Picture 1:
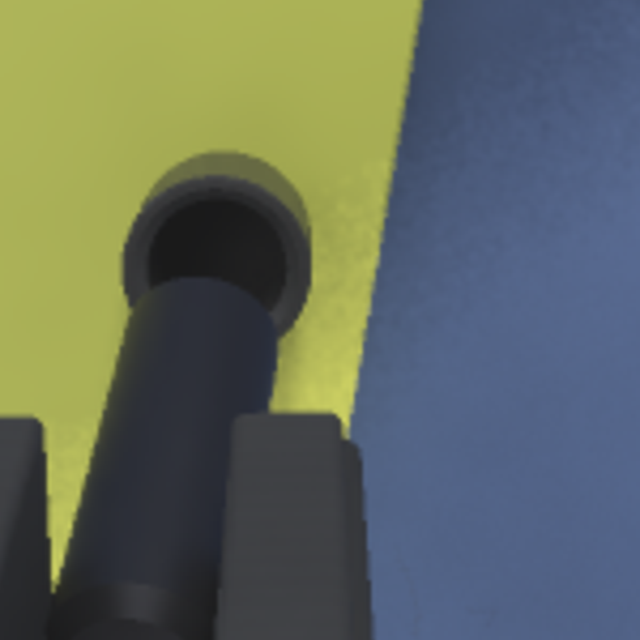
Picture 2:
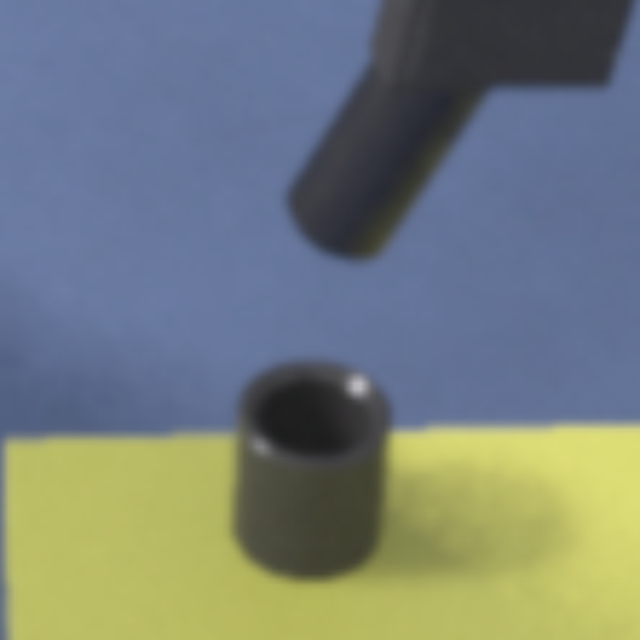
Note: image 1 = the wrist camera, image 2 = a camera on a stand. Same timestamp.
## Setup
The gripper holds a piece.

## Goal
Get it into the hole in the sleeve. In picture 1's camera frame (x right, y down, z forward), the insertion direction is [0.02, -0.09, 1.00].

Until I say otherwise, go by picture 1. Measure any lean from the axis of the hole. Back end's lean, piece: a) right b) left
b
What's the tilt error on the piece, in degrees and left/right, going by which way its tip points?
5° right
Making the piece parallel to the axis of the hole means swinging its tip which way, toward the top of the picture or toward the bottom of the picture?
down
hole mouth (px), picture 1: (216, 270)
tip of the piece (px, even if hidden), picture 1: (204, 330)
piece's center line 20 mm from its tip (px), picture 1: (172, 479)
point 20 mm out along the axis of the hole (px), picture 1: (207, 310)
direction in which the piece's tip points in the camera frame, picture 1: [0.10, -0.48, 0.87]
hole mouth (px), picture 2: (315, 410)
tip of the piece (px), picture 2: (329, 230)
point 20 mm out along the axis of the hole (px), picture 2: (325, 283)
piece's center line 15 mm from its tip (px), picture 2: (390, 136)
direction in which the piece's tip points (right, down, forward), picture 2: [-0.43, 0.77, 0.47]
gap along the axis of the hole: 28.0 mm
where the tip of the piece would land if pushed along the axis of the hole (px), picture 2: (315, 409)
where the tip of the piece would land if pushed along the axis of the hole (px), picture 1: (217, 271)
